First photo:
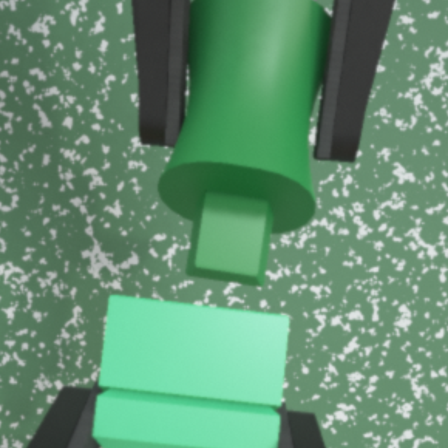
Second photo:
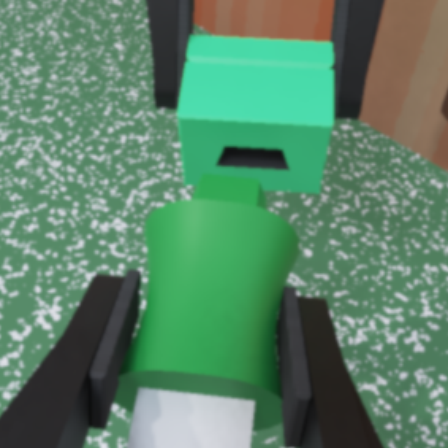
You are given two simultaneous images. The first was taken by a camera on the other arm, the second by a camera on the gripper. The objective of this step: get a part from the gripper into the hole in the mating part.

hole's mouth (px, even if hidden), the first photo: x=198, y=321
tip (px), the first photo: x=225, y=276
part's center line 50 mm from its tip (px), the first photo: x=264, y=6
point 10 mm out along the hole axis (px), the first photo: x=204, y=265
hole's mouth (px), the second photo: x=253, y=158
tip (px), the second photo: x=230, y=185
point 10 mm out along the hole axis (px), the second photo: x=249, y=198
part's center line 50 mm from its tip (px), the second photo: x=191, y=445
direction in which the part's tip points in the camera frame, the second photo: [0.12, -0.87, 0.48]
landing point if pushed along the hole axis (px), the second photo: x=233, y=152
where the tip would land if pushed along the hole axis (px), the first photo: x=220, y=322
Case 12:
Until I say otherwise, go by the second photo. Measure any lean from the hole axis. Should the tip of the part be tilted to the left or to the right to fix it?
The tip should be tilted to the left.
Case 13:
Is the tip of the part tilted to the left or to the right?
The tip is tilted to the right.
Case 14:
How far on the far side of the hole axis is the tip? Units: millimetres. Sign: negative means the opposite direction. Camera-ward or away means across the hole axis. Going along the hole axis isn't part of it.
-0.9
